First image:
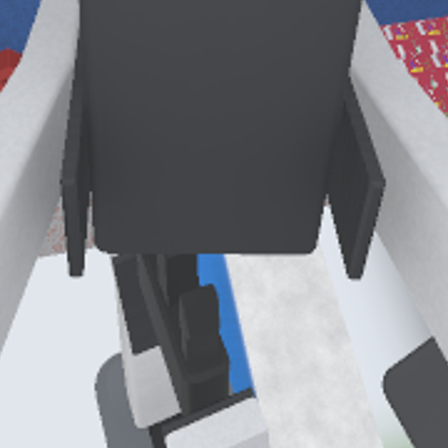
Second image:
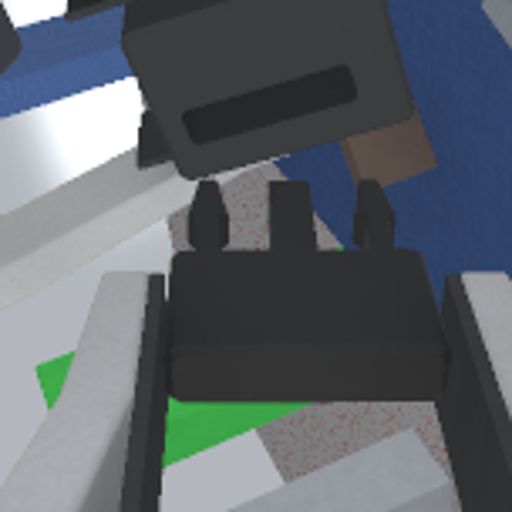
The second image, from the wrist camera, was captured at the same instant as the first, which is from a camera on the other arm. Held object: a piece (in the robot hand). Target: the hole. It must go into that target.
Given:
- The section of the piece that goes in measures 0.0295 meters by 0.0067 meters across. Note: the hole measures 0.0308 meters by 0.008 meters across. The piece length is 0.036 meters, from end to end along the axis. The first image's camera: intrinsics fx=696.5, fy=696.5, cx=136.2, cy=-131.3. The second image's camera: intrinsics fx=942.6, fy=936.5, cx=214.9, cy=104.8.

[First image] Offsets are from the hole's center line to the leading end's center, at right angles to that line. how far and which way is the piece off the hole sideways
1.6 mm right
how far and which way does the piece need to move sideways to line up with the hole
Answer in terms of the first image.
1.6 mm left
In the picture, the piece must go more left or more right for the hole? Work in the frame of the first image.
More left
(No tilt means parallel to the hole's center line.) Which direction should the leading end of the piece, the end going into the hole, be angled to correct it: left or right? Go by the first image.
right
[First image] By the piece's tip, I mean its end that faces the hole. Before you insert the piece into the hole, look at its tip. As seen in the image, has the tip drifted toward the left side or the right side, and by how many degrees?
The left side, 3 degrees
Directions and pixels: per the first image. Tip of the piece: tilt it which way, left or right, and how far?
3° to the right
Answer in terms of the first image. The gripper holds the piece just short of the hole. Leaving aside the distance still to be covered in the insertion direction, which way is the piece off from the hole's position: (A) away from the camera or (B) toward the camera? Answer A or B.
A
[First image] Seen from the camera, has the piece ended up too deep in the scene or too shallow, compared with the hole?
Too deep
